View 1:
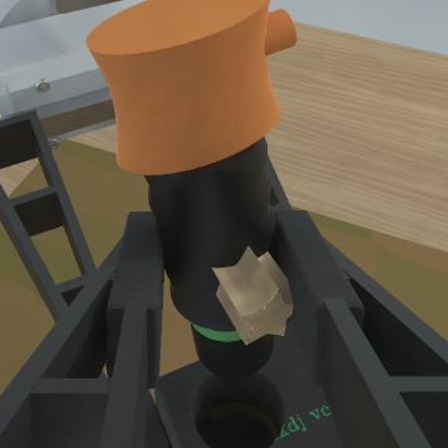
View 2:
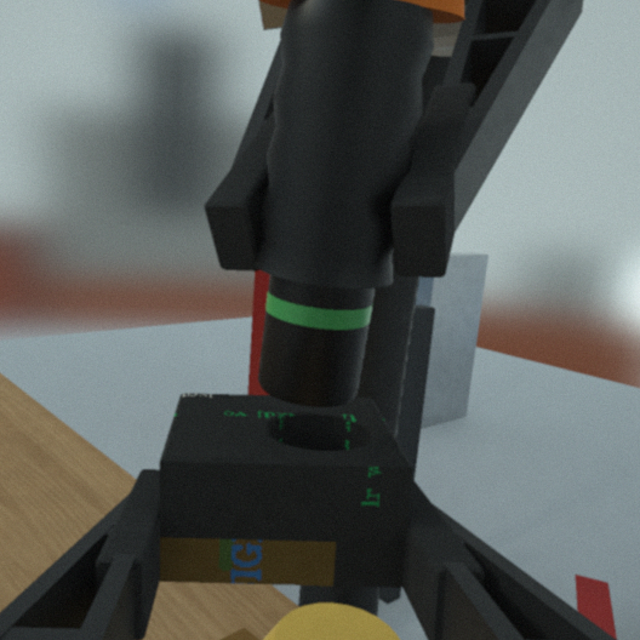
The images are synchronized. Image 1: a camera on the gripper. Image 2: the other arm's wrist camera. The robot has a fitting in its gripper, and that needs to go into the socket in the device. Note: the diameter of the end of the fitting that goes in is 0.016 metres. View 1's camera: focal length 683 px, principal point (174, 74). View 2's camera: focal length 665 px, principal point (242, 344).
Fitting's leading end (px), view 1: (234, 343)
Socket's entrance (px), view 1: (237, 409)
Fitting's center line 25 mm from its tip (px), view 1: (221, 260)
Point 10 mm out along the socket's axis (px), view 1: (237, 382)
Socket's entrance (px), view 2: (319, 429)
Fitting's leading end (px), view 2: (306, 388)
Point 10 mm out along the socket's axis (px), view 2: (322, 374)
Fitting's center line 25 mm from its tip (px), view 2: (328, 232)
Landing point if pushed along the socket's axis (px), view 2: (304, 446)
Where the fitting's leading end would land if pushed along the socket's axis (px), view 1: (234, 371)

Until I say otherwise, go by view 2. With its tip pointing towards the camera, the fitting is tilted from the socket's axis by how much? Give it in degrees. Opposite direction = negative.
-3.9

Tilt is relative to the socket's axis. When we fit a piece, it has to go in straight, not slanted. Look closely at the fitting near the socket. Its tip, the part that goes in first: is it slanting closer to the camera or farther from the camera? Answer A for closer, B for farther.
B

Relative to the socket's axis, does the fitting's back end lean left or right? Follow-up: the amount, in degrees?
4.9° right

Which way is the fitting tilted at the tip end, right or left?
Left

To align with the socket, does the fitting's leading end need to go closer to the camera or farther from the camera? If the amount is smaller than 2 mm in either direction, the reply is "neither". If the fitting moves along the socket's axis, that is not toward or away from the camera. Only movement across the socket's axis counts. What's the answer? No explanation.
Farther

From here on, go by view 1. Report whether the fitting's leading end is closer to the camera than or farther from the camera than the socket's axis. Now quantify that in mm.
8.3 mm farther

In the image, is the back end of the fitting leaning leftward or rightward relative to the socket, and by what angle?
Leftward, 6.0°
